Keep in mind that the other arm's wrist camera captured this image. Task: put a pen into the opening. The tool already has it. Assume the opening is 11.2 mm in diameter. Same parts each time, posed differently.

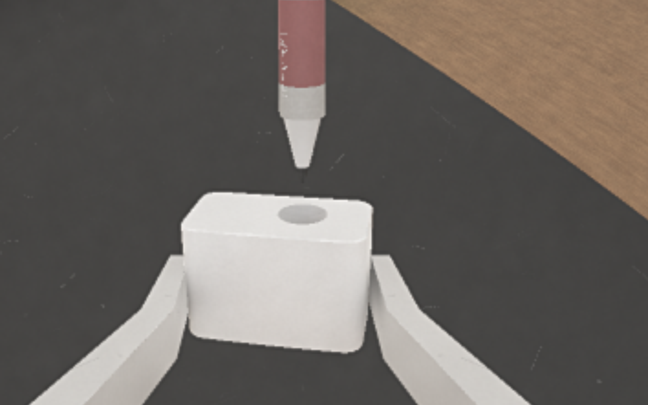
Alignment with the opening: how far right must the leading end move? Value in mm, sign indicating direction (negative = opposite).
0.0
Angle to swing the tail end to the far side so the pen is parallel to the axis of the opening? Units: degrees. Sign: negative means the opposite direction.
0.0
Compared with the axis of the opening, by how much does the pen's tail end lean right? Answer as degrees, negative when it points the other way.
0.0
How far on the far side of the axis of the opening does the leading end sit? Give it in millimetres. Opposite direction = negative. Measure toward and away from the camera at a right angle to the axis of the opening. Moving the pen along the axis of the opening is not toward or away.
0.0
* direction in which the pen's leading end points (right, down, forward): [0.01, 0.94, 0.34]

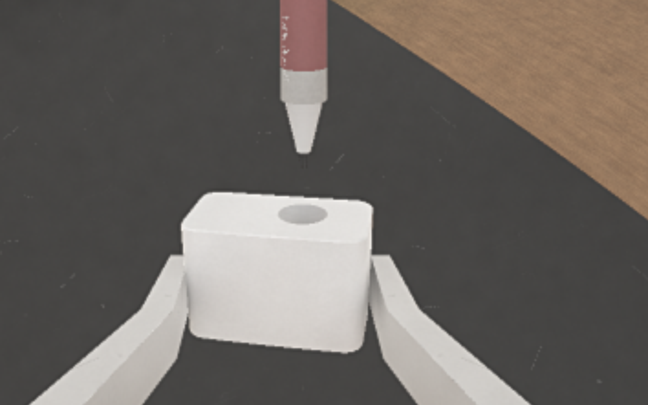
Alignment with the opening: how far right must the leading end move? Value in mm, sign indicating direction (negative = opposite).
-0.3
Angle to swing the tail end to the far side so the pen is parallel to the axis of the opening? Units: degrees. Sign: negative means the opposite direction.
-0.1
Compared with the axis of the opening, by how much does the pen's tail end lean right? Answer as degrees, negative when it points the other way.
0.2
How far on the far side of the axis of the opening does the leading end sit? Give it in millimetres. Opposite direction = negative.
-0.2
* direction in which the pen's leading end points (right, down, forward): [0.01, 0.94, 0.34]

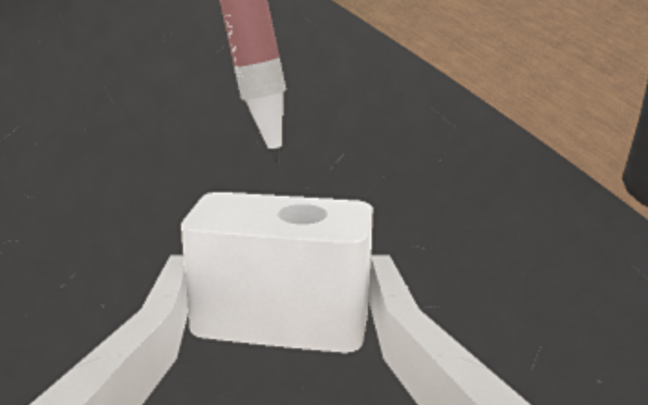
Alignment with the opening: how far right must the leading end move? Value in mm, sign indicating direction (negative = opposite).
5.1
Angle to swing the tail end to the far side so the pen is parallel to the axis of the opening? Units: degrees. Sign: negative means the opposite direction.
-6.1
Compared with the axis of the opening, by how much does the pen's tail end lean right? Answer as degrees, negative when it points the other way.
-11.0
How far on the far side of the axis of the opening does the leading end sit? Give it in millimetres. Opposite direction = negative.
-2.1
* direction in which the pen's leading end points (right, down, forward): [0.20, 0.95, 0.23]

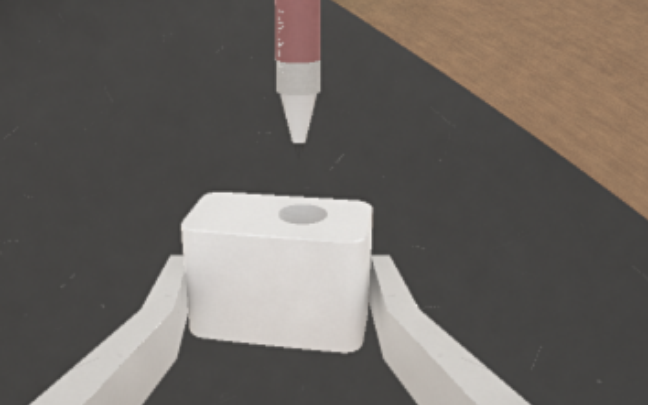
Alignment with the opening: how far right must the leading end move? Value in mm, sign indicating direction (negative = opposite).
0.8
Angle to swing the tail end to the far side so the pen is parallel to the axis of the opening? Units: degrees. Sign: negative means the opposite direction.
-0.3
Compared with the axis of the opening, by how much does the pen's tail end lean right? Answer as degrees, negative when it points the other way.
-0.1
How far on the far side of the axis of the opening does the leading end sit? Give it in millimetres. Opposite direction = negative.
4.7
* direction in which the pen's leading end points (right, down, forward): [0.01, 0.94, 0.33]

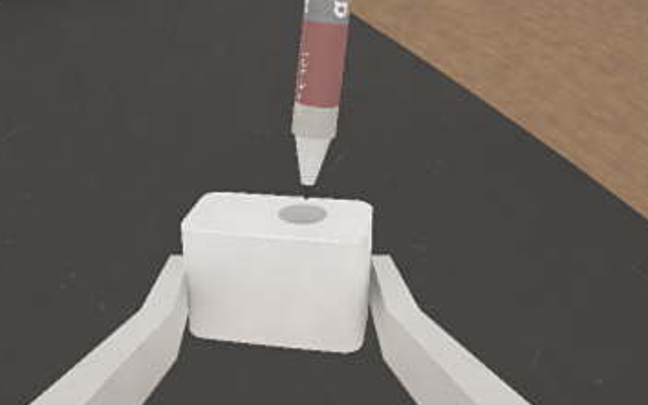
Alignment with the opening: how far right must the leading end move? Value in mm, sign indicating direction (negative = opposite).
-0.8
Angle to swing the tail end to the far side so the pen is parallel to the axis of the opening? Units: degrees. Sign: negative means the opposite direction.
-2.1
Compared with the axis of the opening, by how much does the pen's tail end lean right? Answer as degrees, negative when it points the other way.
6.2
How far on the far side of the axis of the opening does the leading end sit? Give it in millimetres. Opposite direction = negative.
2.9
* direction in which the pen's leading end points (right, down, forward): [-0.09, 0.95, 0.31]

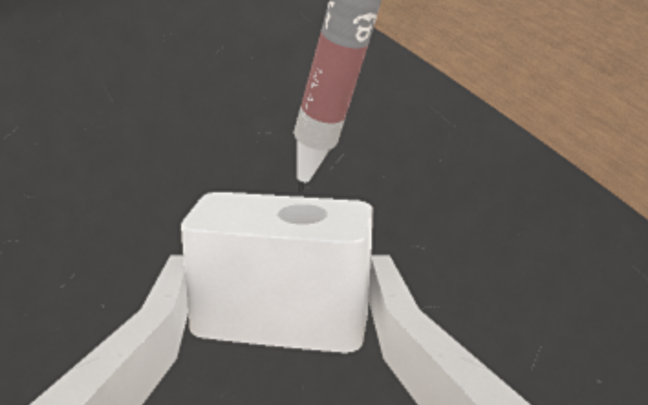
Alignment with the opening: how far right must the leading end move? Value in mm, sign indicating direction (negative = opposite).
0.6
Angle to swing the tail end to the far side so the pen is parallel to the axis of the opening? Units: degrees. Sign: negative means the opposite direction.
17.3
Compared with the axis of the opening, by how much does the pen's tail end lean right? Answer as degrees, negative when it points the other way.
13.2
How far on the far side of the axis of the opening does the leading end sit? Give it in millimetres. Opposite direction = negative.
5.1
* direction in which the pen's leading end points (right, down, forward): [-0.21, 0.78, 0.59]

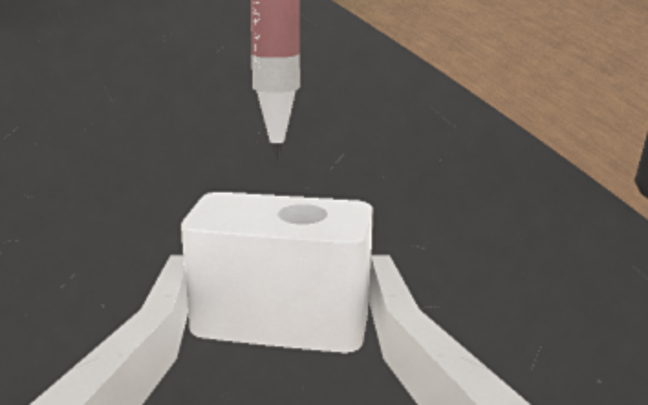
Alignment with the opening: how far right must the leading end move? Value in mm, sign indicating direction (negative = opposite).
5.3
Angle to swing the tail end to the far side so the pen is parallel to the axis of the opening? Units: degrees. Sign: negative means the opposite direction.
0.0
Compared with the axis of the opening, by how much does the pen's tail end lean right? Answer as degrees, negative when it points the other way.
0.0
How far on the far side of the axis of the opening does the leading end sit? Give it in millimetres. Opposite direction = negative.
-4.4
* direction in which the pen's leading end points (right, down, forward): [0.01, 0.94, 0.34]

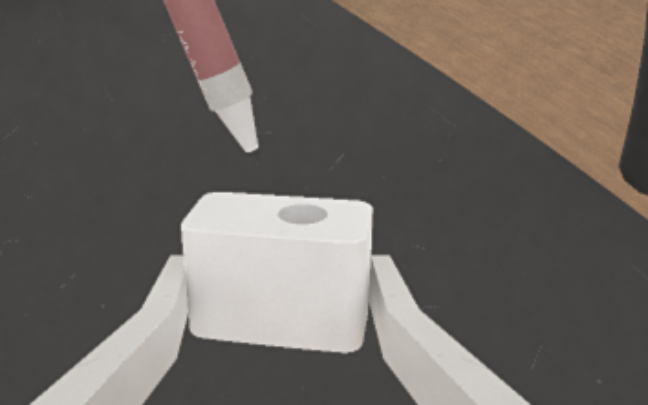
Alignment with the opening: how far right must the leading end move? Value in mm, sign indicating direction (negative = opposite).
9.5
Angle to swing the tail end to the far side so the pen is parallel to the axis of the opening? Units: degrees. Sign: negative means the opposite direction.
0.0
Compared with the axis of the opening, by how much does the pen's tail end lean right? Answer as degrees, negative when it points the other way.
-20.5
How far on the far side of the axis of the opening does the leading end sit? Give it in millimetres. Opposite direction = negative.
-0.5
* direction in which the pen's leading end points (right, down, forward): [0.36, 0.88, 0.32]
